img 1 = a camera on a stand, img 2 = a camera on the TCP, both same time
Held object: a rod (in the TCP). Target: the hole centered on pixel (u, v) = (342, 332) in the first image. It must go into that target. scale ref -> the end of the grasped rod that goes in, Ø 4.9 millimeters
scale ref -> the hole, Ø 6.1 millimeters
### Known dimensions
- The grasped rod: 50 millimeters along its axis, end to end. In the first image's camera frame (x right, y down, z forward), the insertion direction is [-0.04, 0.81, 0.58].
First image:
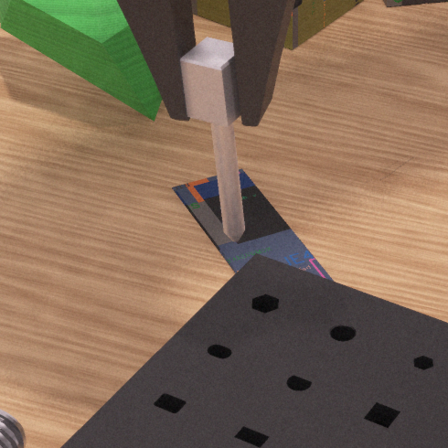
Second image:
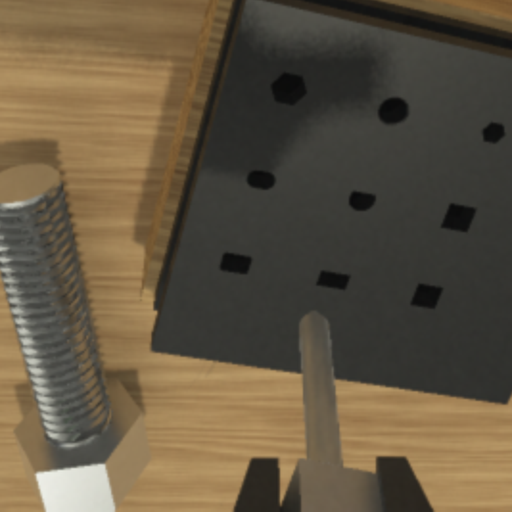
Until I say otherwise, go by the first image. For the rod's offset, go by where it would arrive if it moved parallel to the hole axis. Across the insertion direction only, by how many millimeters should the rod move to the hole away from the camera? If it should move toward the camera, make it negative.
+12 mm

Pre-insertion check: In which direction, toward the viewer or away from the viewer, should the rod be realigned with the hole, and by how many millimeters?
Away from the viewer, 12 mm

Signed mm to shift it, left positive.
-26 mm
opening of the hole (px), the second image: (393, 111)
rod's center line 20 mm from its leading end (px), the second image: (320, 405)
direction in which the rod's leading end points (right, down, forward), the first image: [0.04, 0.82, 0.57]
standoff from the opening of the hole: 0.038 m
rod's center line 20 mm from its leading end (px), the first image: (227, 167)
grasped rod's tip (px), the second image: (313, 313)
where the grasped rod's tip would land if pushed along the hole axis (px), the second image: (288, 194)

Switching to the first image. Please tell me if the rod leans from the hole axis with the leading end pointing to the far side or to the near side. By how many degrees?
near side, 1.3°
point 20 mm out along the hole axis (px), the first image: (344, 269)
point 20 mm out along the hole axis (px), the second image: (418, 159)
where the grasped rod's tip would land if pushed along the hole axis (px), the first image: (238, 365)

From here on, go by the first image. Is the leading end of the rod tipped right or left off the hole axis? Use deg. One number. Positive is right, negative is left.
4.5

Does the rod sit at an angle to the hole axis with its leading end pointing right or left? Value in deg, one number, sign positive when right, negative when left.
4.5
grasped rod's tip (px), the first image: (235, 240)

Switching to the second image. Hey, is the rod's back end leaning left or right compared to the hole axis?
left

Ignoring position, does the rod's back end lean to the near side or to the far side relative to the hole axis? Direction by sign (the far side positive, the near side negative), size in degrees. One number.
-1.5

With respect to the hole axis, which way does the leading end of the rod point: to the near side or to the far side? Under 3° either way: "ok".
ok
